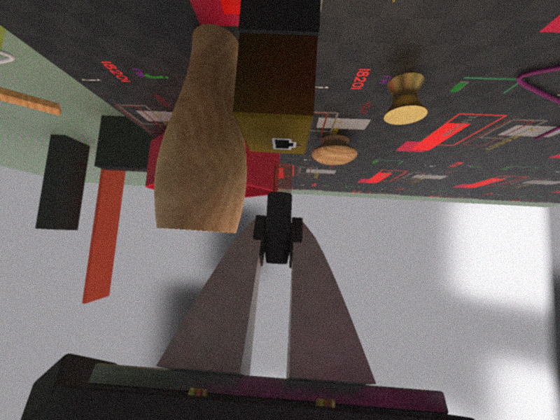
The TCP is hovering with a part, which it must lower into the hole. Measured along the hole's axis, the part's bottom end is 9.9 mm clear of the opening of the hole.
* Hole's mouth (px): (282,144)
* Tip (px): (281,166)
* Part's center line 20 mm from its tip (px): (279,205)
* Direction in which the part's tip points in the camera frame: [0.05, -0.99, 0.12]
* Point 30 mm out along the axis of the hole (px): (278,204)
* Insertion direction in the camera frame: [0.06, -0.99, 0.10]
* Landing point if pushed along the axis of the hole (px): (282,147)

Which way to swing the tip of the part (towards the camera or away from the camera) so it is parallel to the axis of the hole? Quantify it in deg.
1° towards

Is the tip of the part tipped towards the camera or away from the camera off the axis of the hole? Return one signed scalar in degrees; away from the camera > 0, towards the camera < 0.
1

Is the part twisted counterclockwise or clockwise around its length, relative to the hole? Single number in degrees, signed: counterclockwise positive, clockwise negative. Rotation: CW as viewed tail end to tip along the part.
0

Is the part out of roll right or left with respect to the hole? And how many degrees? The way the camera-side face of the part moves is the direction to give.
0°
